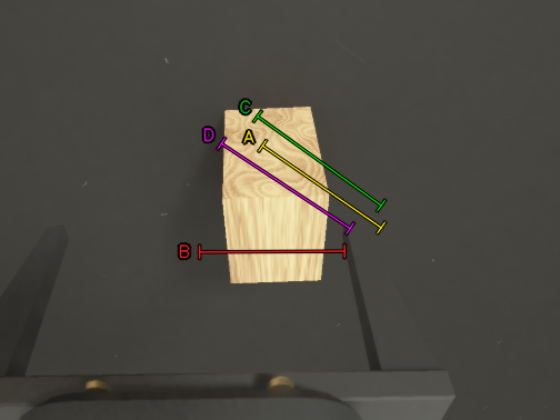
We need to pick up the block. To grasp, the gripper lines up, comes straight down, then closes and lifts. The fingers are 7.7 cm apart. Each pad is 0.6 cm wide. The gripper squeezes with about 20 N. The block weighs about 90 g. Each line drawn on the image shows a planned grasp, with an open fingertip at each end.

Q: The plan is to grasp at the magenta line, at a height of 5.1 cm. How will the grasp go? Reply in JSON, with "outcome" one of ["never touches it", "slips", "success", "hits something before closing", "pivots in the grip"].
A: {"outcome": "slips"}
